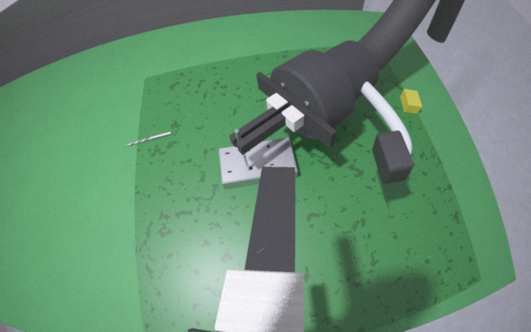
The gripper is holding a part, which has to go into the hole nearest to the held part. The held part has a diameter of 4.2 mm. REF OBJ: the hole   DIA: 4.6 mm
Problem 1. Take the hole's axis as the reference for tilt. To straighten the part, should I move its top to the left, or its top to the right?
Top to the right
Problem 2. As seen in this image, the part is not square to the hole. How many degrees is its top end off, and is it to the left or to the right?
2 degrees, to the left
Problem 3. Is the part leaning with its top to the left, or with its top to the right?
Top to the left
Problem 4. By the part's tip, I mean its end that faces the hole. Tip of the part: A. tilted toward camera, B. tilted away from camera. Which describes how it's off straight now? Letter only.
A
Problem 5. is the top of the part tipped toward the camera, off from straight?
no
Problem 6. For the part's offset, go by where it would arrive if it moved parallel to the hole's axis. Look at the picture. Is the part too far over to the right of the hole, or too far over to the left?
left
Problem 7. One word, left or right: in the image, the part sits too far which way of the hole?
left
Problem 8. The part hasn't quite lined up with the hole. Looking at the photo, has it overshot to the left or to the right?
It has overshot to the left.
